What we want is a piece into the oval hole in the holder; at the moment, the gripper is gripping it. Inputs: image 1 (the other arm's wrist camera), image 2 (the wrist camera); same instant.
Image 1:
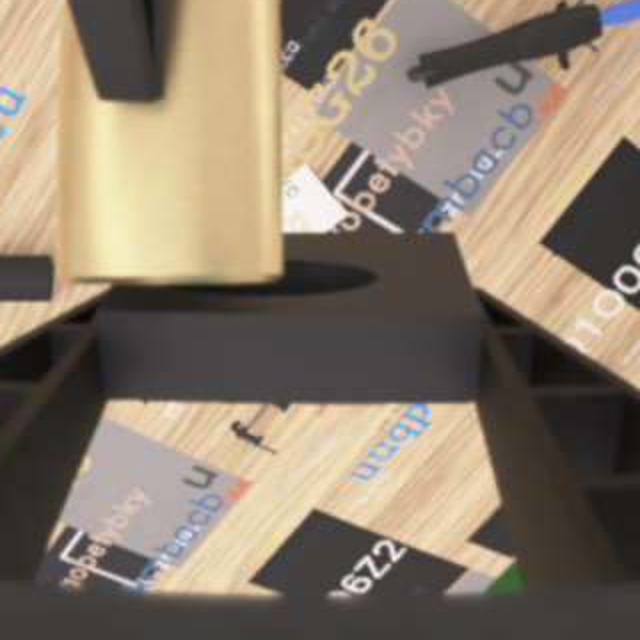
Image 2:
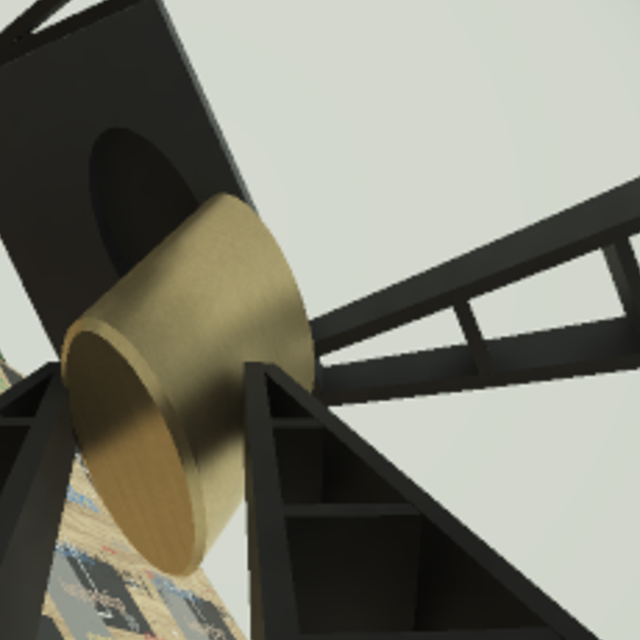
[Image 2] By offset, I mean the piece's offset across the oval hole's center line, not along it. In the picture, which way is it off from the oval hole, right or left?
right
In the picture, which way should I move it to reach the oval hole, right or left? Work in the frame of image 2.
left
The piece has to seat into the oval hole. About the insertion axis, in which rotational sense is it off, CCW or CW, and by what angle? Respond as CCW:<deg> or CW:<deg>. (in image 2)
CW:7
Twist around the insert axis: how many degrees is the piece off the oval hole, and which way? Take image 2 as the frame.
7°, clockwise
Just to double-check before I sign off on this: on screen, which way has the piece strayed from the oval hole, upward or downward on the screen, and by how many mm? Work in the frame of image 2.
Downward, 9.2 mm
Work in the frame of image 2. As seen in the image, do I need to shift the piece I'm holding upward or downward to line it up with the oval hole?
upward
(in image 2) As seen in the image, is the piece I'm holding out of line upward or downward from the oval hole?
downward
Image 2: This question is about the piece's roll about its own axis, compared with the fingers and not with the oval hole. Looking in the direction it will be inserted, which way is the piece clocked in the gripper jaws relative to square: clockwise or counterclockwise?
Counterclockwise
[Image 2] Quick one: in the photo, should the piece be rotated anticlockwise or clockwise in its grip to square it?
It should be rotated clockwise in its grip.
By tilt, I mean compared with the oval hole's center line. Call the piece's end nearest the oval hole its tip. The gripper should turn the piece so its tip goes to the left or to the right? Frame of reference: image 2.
So the tip goes to the left.
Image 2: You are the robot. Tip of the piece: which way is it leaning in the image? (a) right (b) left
a
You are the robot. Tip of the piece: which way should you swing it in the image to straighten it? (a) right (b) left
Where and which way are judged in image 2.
b
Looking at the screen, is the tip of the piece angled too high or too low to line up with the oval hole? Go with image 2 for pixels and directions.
Too high
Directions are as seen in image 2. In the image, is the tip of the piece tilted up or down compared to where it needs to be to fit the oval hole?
up
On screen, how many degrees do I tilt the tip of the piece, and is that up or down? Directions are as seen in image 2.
11°, down
